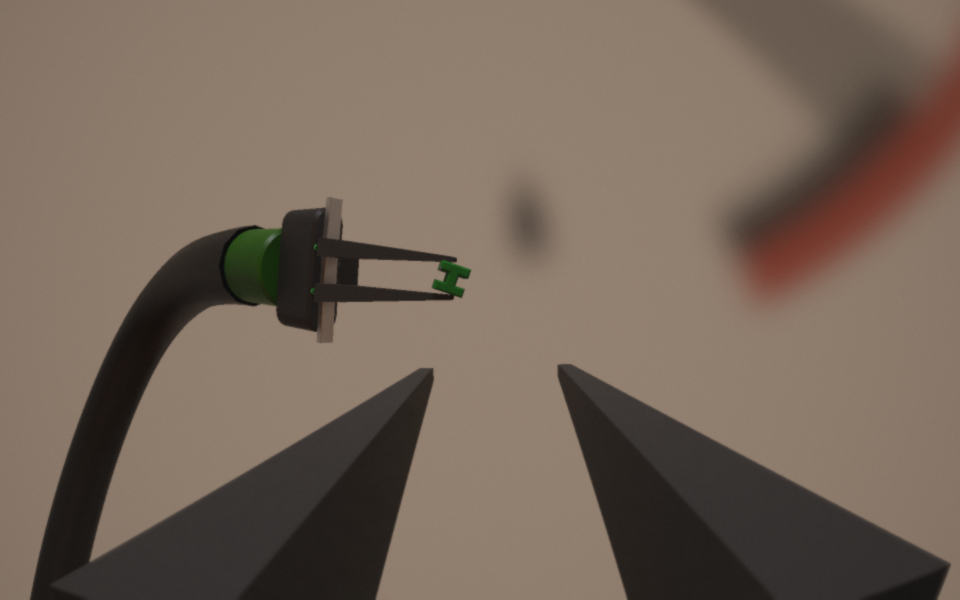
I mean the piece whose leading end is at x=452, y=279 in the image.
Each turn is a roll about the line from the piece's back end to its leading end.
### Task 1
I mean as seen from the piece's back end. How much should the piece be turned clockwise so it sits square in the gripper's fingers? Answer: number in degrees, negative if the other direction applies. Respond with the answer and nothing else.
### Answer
15
